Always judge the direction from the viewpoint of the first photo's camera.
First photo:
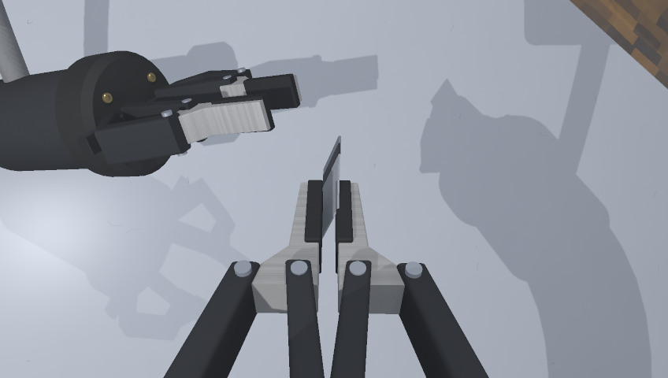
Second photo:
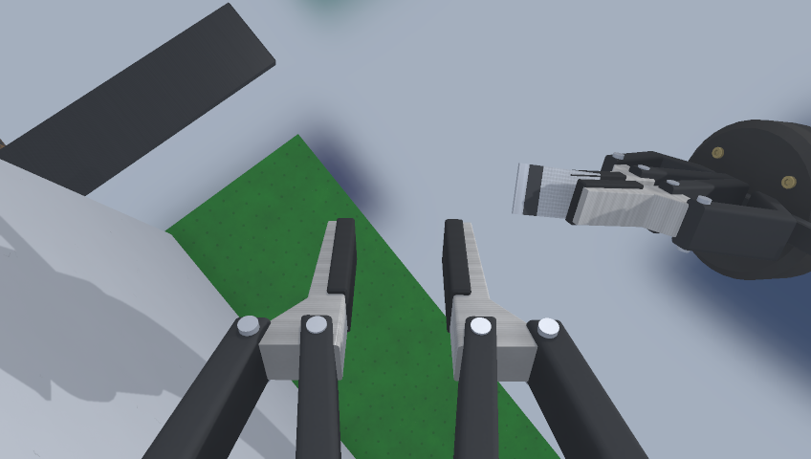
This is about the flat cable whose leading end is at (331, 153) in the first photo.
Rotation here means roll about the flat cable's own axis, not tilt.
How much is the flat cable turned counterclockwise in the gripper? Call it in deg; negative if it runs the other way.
-19
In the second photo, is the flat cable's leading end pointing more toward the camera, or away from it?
toward
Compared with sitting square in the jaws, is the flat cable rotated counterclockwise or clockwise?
clockwise
